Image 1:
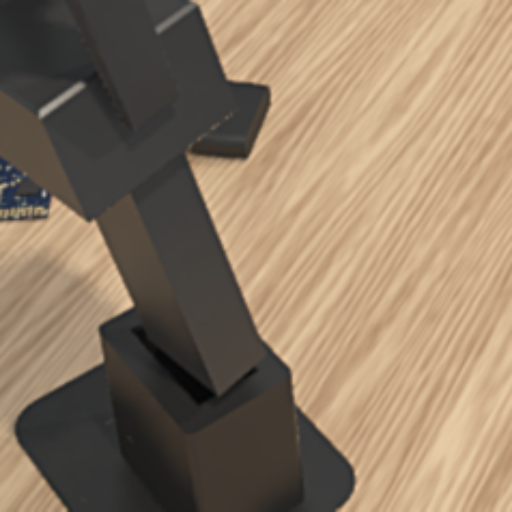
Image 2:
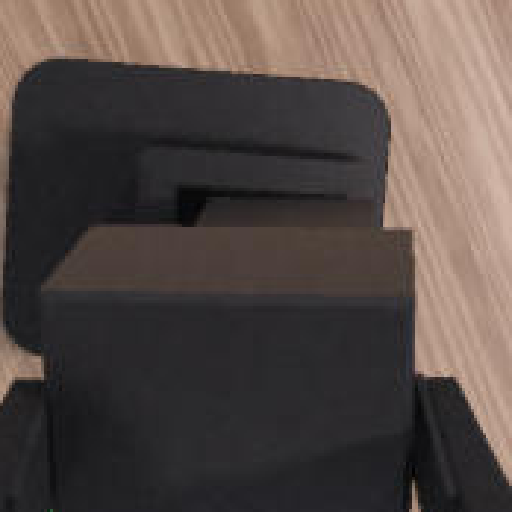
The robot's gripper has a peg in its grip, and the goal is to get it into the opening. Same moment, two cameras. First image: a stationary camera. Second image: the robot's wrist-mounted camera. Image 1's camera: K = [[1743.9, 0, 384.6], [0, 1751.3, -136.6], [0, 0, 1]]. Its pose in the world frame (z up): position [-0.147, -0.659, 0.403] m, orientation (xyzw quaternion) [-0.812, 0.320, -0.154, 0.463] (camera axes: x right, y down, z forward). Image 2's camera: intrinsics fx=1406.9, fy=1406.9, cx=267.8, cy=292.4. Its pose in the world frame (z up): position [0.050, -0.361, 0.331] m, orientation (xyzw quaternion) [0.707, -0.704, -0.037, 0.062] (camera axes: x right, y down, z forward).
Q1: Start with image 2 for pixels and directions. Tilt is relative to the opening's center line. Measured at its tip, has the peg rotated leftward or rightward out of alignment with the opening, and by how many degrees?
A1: Rightward, 7°

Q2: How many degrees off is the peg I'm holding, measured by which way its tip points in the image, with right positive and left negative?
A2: 7°

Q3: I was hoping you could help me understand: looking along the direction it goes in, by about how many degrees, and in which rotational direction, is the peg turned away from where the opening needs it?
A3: 5° counterclockwise

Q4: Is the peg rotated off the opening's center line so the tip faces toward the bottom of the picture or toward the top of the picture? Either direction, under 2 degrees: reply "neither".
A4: up
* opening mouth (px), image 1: (193, 349)
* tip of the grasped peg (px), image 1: (207, 346)
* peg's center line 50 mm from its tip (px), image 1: (148, 209)
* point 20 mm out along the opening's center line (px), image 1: (185, 295)
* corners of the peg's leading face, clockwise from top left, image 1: (149, 339), (196, 300), (267, 354), (218, 396)
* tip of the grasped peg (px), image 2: (291, 239)
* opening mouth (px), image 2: (255, 237)
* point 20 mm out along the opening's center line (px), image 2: (258, 248)
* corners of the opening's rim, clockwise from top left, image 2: (177, 188), (340, 201), (332, 286), (170, 274)
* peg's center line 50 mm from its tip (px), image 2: (269, 319)
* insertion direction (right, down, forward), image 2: [-0.03, -0.14, 0.99]
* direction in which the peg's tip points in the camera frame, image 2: [0.09, -0.29, 0.95]
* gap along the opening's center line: 6.3 mm
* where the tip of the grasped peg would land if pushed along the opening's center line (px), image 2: (290, 236)
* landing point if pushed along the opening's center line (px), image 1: (209, 363)

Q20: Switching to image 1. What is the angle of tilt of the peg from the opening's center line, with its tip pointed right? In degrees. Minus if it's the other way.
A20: 11

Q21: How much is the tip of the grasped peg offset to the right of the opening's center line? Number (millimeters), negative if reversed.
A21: 3.7

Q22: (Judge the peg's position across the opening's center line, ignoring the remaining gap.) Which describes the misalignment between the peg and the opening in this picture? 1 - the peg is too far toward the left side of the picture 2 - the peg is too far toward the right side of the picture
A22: 2
